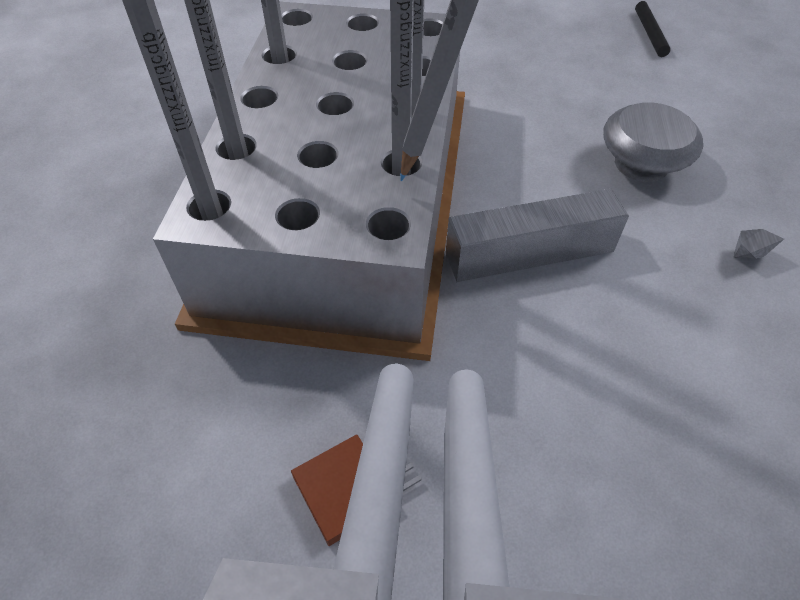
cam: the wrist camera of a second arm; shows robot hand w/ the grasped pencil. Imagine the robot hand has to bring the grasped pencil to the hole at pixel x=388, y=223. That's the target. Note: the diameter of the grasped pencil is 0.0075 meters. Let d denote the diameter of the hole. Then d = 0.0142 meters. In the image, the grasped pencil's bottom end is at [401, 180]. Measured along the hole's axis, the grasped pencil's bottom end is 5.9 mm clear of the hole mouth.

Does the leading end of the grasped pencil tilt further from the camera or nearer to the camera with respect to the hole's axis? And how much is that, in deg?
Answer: 6° further
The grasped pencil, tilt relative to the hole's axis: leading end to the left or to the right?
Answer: left
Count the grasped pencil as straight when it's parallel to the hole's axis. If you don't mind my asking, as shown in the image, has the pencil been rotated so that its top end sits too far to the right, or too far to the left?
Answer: Its top end sits 13° too far to the right.
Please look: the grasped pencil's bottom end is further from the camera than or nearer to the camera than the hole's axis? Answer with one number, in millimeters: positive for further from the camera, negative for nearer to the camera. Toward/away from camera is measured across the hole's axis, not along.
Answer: +15
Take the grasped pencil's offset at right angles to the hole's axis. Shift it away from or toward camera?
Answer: Toward
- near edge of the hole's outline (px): [388, 238]
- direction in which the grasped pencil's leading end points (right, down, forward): [-0.23, 0.51, 0.83]
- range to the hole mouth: 21.1 cm
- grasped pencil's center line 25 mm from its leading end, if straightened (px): [401, 120]
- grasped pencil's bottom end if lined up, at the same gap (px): [388, 211]
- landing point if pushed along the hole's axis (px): [401, 192]
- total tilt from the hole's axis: 14°
